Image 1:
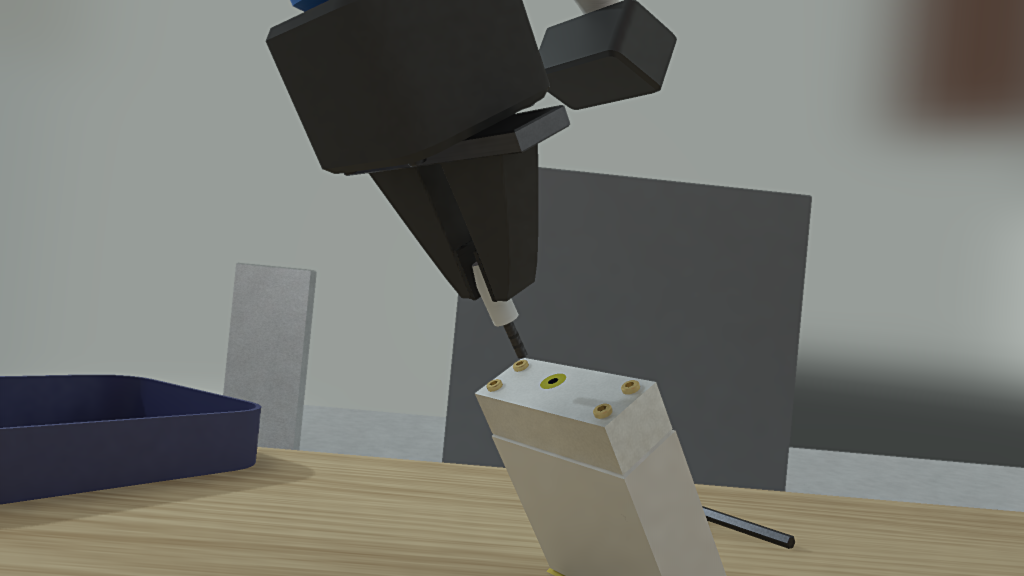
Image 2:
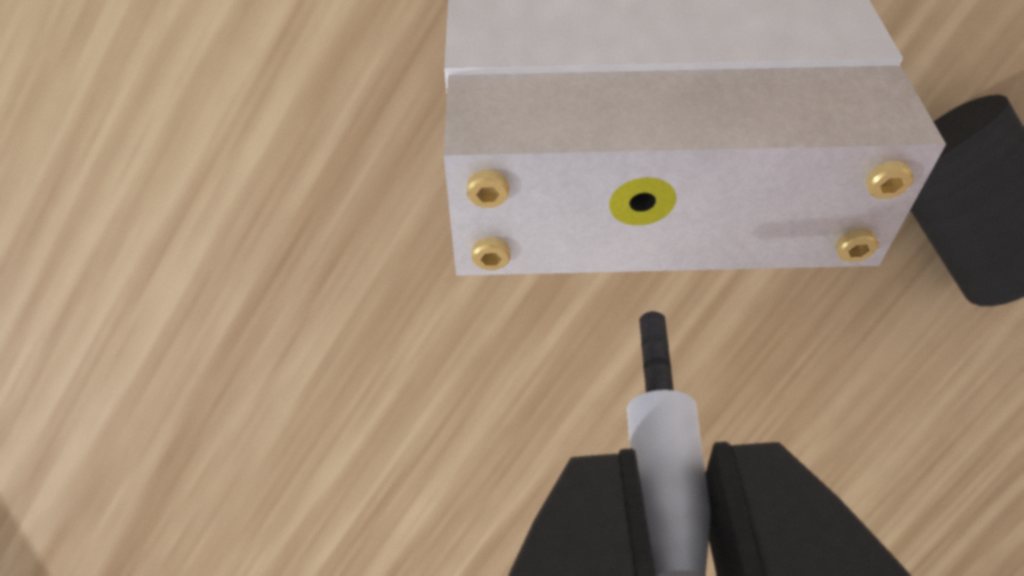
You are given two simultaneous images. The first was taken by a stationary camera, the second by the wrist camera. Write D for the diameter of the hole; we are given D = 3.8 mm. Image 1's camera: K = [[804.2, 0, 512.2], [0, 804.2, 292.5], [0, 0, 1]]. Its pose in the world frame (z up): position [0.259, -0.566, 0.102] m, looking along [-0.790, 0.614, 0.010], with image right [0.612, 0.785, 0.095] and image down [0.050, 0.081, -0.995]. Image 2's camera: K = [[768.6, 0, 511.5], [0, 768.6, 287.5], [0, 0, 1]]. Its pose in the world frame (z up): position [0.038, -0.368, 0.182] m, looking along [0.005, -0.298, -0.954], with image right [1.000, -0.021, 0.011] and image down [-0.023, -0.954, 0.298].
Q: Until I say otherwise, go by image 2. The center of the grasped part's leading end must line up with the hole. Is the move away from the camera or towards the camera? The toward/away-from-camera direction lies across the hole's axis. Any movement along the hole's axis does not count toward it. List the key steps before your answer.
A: Image 2: tip at (651, 316), hole at (642, 202)
Image 1: tip at (523, 357), hole at (553, 381)
Let g be the gap along the axis, d the offset away from image 2's camera, and s the offset to the right in image 2
s ≈ -1.4 mm
In image 2 it looks 15.3 mm out along the axis: 0.71 g + 0.7 d + 0.01 s = 15.3
In image 1 it looks 10.8 mm out along the axis: 0.9 g - 0.32 d - 0.3 s = 10.8
Solving: g = 14.2 mm, d = 7.5 mm
Answer: towards
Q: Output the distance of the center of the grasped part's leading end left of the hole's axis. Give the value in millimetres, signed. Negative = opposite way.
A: 1.4
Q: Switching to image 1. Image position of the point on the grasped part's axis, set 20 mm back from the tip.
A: (498, 303)
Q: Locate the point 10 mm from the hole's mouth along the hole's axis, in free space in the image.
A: (542, 355)
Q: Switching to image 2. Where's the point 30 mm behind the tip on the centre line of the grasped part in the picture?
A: (674, 535)
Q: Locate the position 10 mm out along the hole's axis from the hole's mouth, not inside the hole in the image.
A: (652, 256)
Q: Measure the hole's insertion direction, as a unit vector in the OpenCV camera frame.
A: [-0.02, -0.78, 0.63]
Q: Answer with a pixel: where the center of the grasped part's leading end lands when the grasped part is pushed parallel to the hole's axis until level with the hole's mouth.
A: (638, 238)
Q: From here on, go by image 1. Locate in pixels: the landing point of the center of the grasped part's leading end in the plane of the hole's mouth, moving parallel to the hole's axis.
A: (538, 393)
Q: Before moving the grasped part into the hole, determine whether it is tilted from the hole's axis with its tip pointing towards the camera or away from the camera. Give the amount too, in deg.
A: towards, 2°
